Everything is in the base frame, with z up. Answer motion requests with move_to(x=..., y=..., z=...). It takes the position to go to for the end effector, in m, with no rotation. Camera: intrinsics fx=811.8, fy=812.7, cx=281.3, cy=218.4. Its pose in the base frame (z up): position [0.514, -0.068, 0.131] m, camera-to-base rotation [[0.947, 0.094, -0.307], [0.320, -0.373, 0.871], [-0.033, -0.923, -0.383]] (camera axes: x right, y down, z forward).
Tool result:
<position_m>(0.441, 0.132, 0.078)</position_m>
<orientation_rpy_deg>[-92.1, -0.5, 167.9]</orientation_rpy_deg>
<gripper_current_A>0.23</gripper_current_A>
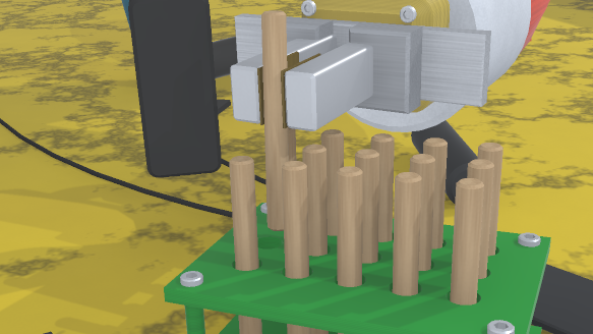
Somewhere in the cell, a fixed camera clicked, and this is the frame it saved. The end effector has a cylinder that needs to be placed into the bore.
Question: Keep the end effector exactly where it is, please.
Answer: move_to(x=0.441, y=0.132, z=0.078)
